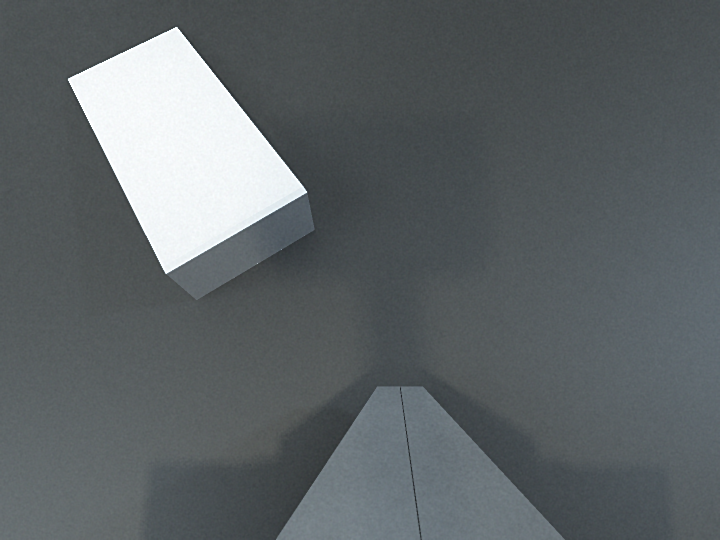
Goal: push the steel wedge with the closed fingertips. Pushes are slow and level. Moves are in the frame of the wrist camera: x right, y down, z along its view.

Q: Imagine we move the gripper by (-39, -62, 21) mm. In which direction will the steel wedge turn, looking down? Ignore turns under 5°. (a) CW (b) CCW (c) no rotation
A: b
